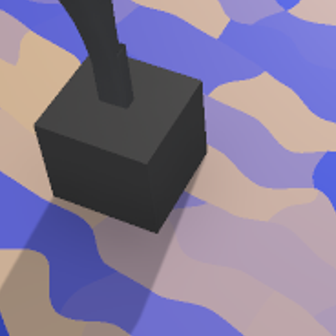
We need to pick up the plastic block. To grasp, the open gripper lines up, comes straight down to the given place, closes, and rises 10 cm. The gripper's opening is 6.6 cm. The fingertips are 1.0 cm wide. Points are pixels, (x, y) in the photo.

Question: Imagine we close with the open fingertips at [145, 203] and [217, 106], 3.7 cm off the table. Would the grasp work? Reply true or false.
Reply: false
